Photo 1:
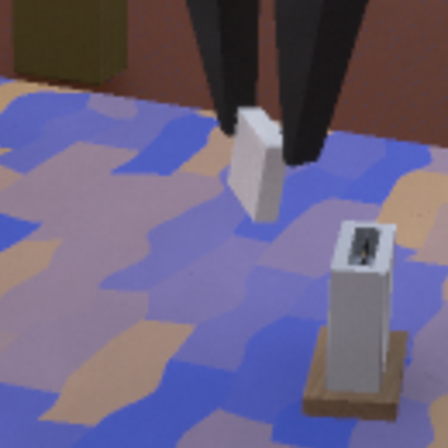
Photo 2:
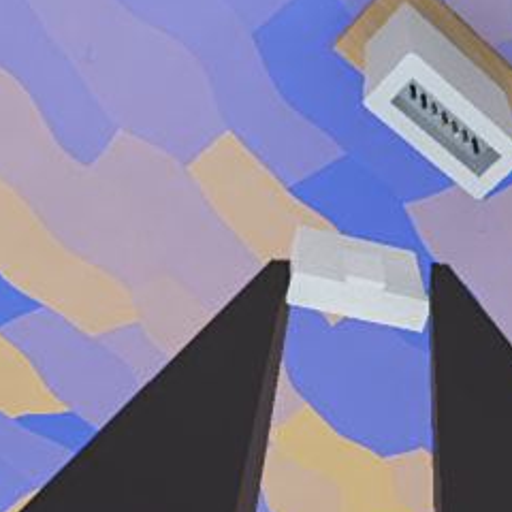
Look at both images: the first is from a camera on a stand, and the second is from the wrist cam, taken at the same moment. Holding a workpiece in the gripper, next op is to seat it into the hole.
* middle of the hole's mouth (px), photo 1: (364, 246)
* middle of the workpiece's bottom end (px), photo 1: (251, 203)
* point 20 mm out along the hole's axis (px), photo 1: (369, 159)
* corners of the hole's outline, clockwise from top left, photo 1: (355, 226), (381, 228), (373, 266), (346, 264)
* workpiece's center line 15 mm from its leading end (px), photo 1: (262, 138)
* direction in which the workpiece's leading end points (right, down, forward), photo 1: [-0.20, 0.94, 0.28]
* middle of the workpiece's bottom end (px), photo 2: (352, 250)
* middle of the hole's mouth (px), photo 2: (446, 129)
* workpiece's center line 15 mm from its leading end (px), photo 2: (358, 294)
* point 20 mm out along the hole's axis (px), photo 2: (457, 184)
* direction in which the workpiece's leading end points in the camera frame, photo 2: [-0.11, -0.46, 0.88]
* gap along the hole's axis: 8.3 mm
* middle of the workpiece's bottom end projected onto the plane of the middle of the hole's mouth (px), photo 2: (353, 226)
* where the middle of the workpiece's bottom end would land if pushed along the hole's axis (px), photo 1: (250, 239)
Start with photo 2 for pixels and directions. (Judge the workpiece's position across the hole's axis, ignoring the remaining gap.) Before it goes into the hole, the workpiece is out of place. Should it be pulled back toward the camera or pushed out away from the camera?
Pulled back
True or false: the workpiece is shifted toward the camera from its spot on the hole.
False
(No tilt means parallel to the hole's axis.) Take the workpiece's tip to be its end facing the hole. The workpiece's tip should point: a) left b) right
b
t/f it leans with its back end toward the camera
true
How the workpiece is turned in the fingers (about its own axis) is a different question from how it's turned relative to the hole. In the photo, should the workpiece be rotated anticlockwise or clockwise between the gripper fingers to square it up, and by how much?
It should be rotated 16° anticlockwise between the fingers.
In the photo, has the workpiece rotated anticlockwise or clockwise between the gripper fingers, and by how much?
It has rotated 16° clockwise between the fingers.
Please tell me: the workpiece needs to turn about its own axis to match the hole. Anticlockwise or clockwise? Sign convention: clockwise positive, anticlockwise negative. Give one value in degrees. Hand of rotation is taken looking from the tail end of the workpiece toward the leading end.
+25
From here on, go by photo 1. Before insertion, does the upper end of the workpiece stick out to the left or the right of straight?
right
